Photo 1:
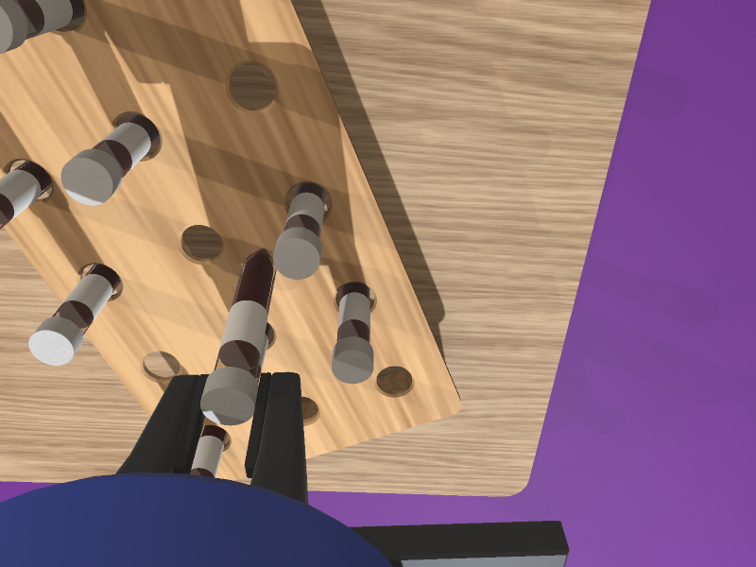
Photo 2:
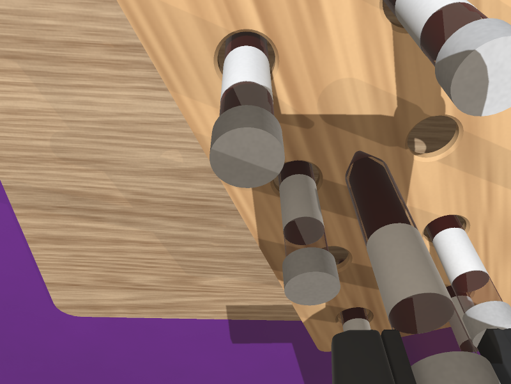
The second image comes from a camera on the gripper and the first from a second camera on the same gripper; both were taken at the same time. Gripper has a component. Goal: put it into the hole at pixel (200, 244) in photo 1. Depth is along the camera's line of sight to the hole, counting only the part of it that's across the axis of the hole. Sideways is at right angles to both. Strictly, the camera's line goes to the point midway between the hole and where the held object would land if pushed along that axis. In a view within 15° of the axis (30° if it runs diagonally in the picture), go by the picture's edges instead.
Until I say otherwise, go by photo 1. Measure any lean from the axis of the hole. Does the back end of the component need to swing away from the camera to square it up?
No

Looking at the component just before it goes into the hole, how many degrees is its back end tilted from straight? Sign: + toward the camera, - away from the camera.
-4.2°

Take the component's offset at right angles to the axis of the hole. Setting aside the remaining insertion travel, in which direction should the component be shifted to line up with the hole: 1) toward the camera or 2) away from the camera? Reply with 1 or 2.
2

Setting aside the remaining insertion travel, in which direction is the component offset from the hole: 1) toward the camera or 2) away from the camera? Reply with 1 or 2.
1

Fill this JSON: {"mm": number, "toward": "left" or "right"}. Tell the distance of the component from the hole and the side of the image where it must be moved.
{"mm": 17.7, "toward": "left"}

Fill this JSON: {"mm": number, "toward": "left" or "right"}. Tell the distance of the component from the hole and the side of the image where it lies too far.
{"mm": 17.7, "toward": "right"}

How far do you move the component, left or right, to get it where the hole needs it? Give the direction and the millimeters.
17.7 mm left

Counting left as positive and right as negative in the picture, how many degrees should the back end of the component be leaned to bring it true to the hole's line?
3.0°

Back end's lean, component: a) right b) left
a
